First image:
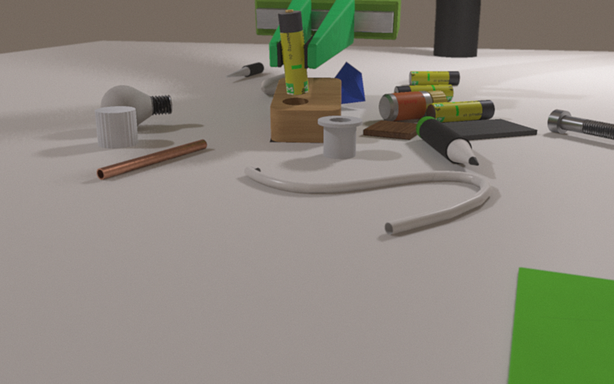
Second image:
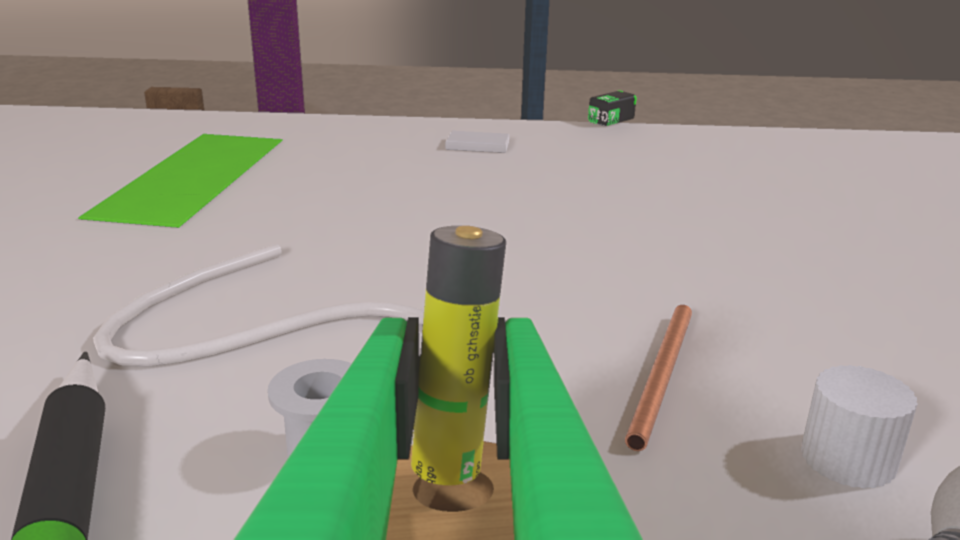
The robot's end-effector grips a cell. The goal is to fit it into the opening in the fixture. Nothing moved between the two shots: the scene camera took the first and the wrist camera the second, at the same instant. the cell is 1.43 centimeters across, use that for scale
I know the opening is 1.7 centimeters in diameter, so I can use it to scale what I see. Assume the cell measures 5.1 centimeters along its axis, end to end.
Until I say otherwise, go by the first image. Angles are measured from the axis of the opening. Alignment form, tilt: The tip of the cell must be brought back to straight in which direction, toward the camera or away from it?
The tip must be brought back 2° away from the camera.
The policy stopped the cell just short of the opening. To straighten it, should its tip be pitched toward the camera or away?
Its tip should be pitched away from the camera.
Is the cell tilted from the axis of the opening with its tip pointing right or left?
Right
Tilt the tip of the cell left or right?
Left
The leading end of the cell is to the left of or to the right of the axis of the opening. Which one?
Right
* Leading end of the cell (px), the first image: (298, 92)
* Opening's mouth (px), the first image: (295, 101)
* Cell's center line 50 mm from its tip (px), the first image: (289, 12)
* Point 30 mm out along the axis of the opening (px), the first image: (294, 54)
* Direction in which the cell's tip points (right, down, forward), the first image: [0.10, 0.91, 0.40]
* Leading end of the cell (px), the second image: (445, 467)
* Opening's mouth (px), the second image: (453, 488)
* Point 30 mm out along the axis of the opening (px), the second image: (451, 357)
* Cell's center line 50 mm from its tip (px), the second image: (468, 235)
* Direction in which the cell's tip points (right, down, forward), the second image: [-0.10, 0.93, 0.34]
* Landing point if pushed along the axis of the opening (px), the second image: (446, 490)
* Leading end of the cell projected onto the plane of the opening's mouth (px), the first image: (298, 101)
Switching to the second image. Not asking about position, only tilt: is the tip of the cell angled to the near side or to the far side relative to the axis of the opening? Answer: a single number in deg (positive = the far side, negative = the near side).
1
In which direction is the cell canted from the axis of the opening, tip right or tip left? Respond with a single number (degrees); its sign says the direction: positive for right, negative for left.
-6
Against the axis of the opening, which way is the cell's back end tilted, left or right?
Right
